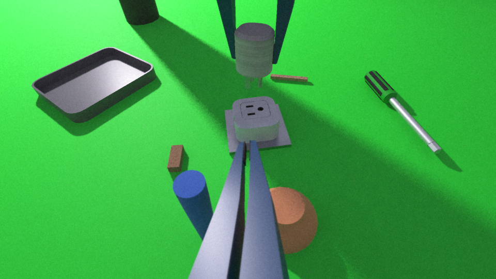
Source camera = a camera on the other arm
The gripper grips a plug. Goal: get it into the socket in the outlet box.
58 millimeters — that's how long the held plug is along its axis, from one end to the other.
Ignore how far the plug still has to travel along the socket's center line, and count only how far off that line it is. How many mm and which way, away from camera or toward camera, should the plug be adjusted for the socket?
5.0 mm toward the camera.
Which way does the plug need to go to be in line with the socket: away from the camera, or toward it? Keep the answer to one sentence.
It needs to go toward the camera.
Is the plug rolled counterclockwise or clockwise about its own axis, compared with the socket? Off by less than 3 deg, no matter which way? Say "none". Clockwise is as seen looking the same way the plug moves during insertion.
Clockwise
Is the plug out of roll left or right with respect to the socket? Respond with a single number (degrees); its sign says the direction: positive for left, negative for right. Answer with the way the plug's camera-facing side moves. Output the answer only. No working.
22
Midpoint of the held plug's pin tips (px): [254, 85]
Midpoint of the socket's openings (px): [255, 109]
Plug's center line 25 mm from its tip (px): [254, 63]
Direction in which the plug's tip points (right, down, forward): [0.01, 0.67, 0.74]
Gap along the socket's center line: 27.5 mm
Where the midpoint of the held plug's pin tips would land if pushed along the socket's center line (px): [254, 106]
